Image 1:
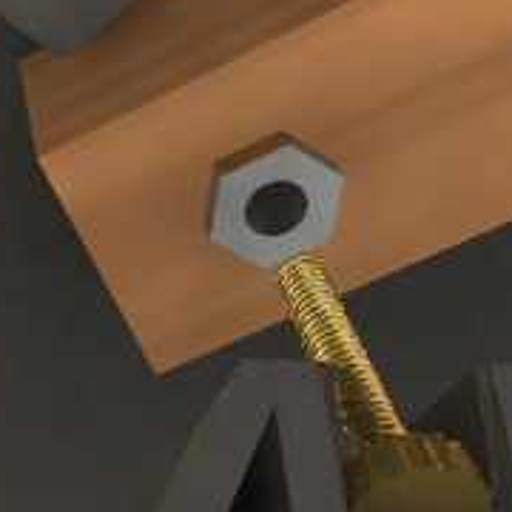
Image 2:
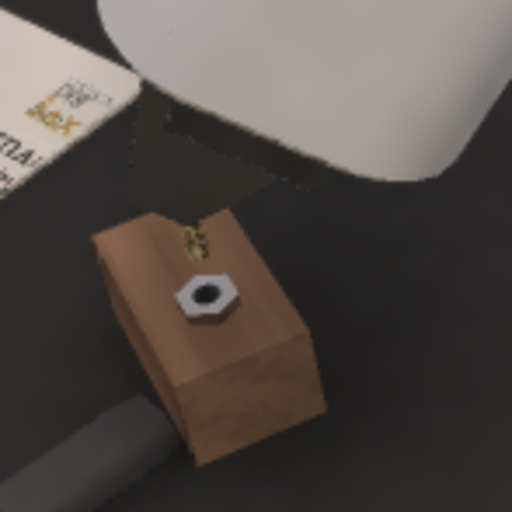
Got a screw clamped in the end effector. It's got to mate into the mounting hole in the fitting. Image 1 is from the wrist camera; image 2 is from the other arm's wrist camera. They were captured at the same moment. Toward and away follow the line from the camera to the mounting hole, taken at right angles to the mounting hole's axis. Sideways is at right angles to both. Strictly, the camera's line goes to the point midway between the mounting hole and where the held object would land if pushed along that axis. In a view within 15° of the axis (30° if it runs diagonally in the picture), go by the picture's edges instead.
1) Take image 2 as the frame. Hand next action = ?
It's lined up and straight, so slide it straight in.
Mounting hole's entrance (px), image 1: (276, 208)
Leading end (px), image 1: (300, 275)
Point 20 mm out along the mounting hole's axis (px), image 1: (337, 337)
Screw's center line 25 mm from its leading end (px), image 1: (391, 470)
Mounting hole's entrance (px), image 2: (206, 294)
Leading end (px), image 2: (198, 254)
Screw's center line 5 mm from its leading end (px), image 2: (193, 233)
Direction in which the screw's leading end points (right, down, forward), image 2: [0.06, 0.77, 0.63]
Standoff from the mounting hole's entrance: 10.1 mm
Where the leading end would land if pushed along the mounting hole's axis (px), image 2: (209, 295)
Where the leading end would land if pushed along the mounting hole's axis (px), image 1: (272, 214)
